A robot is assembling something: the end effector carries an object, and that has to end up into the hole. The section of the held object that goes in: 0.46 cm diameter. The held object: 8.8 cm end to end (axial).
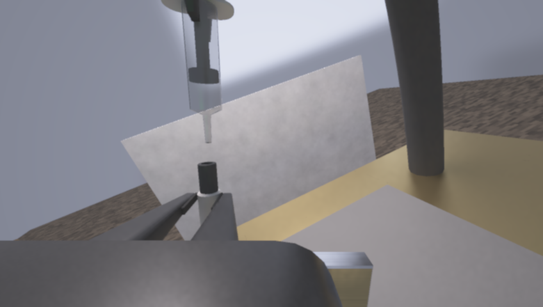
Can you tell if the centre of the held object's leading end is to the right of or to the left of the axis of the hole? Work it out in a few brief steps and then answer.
Leading end at [208, 142], hole at [207, 163]
Gap along the axis ≈ 11.9 mm
Pushed straight in, it lands at [210, 161]
Its miss has a component of 3.2 px to the right
Scale that way ≈ 1.75 px/mm
Offset = 3.2 / 1.75 = 1.8 mm
So: right
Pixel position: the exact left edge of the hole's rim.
[200, 163]
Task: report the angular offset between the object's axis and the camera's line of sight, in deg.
82°
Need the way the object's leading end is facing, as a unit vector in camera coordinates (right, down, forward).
[-0.01, 0.98, 0.21]
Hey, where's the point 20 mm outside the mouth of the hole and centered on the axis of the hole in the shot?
[204, 129]
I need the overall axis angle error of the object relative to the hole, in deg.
3°
